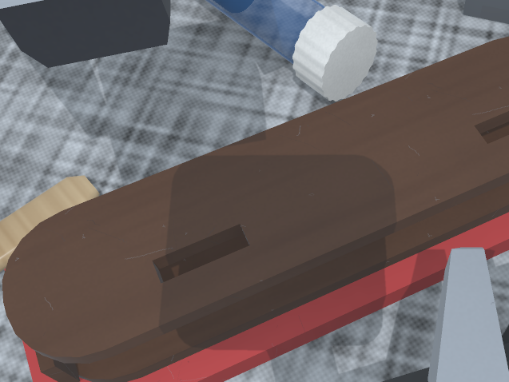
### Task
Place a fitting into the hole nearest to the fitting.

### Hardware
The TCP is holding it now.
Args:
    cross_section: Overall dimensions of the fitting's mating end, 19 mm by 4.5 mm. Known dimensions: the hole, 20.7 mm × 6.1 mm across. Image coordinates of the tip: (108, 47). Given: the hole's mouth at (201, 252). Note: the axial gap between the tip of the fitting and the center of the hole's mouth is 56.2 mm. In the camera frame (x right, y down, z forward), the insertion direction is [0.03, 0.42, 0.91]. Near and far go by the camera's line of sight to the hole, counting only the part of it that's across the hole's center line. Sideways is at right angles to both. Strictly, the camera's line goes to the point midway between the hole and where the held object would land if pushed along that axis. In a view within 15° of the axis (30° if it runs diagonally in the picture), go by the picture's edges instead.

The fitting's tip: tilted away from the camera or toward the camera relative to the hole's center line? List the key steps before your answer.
If it were straight, the fitting would be seen about 52° from end-on
It's seen about 59° from end-on
Its tail end leans 59 - 52 = 7° away from the camera, so its tip points toward the camera
So: Toward

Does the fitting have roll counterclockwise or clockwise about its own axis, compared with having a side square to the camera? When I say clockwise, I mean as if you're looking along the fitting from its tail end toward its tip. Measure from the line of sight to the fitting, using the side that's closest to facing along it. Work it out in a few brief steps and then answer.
Across its tip, its midline runs from (49, 58) to (167, 35)
Square to the camera, that would run from (50, 71) to (164, 23)
So it's rolled about 20° clockwise
So: Clockwise

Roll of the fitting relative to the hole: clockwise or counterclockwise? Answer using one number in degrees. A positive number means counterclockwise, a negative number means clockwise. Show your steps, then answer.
Across its tip, its midline runs from (49, 58) to (167, 35)
Matched to the hole, that would run from (50, 69) to (165, 25)
So it's rolled about 17° clockwise
So: -17

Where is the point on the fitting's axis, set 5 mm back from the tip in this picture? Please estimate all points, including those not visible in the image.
(89, 12)

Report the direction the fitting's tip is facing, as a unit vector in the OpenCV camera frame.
[0.11, 0.51, 0.85]

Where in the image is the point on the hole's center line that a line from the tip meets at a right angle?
(90, 50)

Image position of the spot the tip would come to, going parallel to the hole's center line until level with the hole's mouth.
(212, 251)
